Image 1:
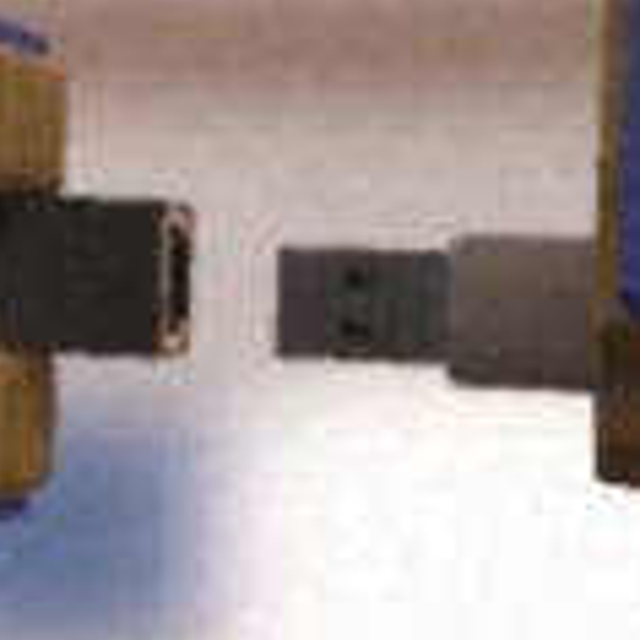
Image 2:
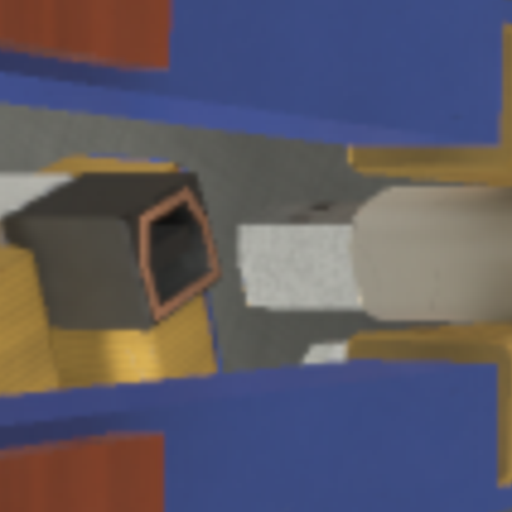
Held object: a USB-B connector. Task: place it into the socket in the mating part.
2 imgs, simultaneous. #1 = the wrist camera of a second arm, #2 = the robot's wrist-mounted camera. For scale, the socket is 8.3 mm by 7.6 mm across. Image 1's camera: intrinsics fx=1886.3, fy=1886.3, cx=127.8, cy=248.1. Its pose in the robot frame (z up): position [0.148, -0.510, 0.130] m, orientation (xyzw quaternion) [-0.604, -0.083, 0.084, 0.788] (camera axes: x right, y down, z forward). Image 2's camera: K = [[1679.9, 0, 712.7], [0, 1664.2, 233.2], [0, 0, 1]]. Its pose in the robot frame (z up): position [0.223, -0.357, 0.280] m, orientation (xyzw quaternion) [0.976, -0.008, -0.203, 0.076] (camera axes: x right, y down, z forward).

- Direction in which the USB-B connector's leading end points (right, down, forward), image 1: [-0.97, -0.03, 0.25]
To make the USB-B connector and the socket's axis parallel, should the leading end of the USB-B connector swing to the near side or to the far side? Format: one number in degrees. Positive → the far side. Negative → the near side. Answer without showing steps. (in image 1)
0
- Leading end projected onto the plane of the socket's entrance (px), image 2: (187, 251)
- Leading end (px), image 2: (263, 252)
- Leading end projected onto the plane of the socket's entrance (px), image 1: (175, 299)
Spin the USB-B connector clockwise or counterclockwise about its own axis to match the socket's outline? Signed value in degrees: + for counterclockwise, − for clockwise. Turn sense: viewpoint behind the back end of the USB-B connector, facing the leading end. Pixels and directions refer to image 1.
+2
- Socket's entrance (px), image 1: (178, 279)
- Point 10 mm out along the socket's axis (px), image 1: (313, 285)
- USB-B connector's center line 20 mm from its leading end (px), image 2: (465, 254)
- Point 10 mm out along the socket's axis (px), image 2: (272, 251)
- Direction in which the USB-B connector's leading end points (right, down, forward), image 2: [-0.94, 0.00, 0.33]
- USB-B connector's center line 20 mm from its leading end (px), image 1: (568, 315)
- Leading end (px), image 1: (283, 303)
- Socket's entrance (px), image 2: (176, 250)
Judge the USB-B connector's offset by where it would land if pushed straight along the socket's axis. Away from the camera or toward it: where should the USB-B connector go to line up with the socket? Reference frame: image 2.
Toward it
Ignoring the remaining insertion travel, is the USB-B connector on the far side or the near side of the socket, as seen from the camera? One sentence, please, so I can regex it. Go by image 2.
It is on the far side.
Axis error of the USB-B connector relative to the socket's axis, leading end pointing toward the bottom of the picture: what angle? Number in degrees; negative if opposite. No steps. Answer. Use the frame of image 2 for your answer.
0
